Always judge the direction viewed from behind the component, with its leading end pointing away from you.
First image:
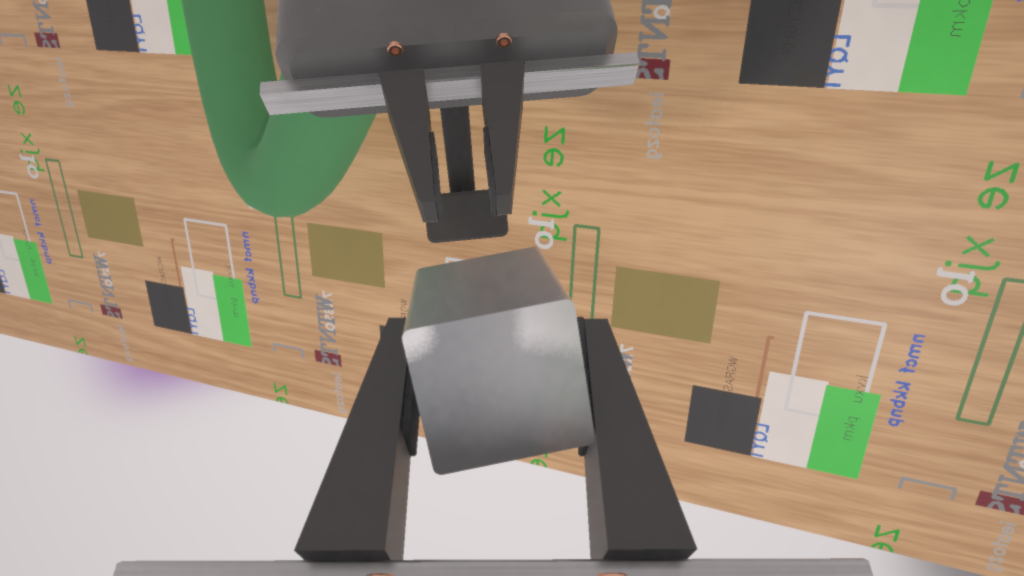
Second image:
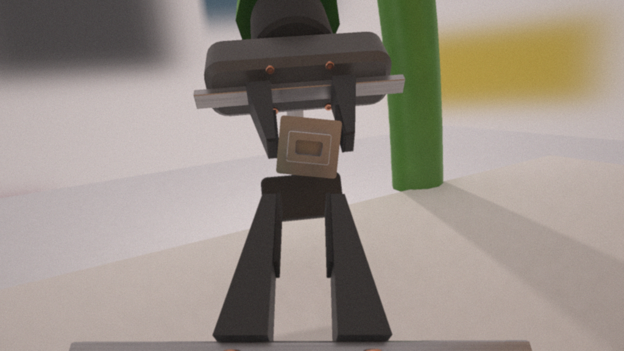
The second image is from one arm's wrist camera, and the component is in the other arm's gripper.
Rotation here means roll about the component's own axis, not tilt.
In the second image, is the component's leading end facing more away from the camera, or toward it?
toward
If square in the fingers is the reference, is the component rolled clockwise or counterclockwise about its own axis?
counterclockwise
